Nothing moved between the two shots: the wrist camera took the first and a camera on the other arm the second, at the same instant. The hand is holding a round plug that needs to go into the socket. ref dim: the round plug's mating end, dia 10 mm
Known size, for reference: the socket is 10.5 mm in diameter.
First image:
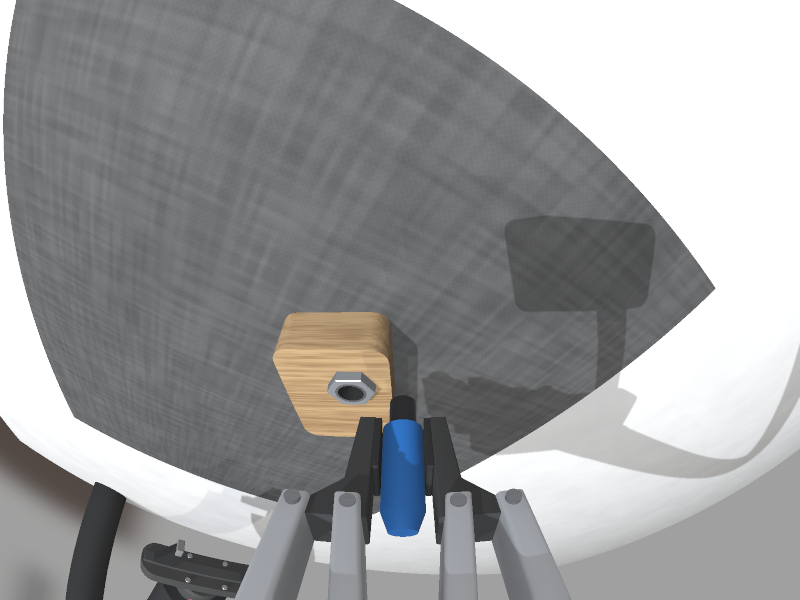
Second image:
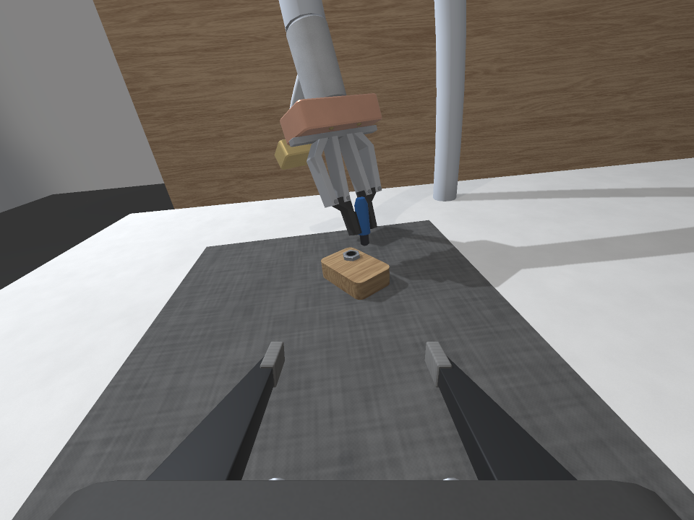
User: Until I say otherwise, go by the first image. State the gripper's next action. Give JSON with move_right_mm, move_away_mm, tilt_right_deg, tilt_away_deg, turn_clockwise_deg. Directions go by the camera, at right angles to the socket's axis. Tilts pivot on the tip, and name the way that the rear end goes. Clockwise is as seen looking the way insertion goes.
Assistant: {"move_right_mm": -20.6, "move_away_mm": 2.7, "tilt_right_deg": 0, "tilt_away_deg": 4, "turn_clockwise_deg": 0}
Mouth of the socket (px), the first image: (350, 393)
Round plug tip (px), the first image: (402, 400)
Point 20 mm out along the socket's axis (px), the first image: (345, 437)
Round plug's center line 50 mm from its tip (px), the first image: (402, 523)
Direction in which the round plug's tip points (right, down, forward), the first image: [0.00, -0.59, 0.81]
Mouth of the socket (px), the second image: (351, 253)
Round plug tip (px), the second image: (365, 244)
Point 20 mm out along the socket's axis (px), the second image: (349, 237)
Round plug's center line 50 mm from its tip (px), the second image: (360, 201)
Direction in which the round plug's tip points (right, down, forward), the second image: [0.12, 0.89, 0.43]
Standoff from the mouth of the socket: 3 mm
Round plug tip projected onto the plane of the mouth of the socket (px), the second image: (365, 247)
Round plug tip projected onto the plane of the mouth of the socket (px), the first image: (403, 393)
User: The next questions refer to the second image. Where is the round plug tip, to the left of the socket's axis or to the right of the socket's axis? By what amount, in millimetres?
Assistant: Right, 16 mm
